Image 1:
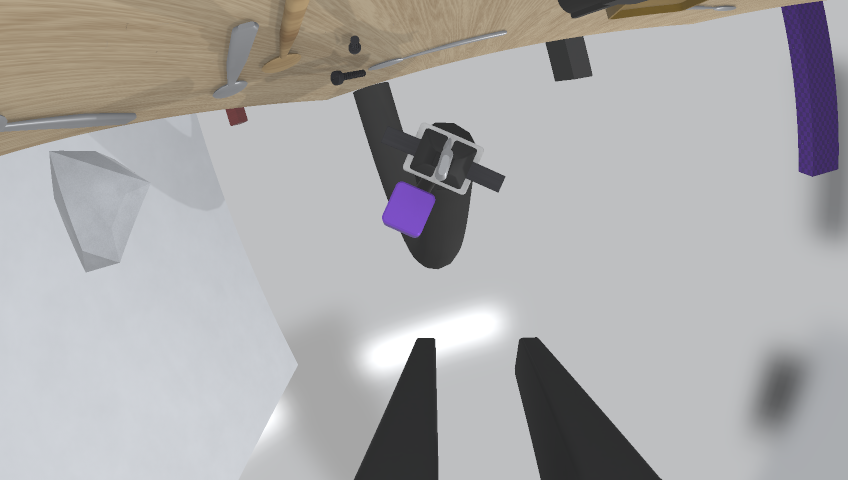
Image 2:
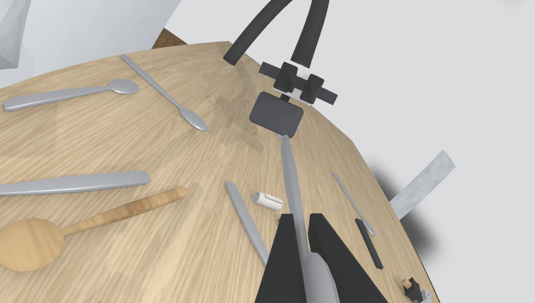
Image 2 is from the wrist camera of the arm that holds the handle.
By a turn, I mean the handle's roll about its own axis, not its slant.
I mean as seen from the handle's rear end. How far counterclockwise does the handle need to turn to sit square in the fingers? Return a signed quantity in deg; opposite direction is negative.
+6
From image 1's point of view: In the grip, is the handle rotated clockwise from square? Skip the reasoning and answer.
No
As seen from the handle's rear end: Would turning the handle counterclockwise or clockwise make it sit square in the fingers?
Counterclockwise
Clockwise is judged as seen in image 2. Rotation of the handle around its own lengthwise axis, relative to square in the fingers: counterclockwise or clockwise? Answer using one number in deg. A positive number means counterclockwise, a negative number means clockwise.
-6
